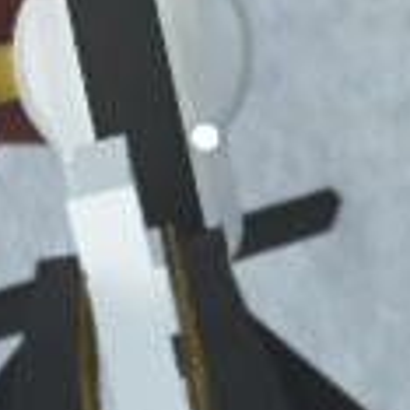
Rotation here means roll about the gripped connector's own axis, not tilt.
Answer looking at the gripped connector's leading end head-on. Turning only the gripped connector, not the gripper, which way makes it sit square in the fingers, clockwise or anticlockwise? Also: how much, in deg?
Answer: anticlockwise, 7.3°
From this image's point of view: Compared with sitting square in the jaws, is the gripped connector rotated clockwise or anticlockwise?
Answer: anticlockwise
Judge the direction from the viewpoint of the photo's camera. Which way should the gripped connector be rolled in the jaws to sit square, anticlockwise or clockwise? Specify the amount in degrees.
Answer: clockwise, 7.3°
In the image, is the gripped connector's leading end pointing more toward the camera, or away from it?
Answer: away
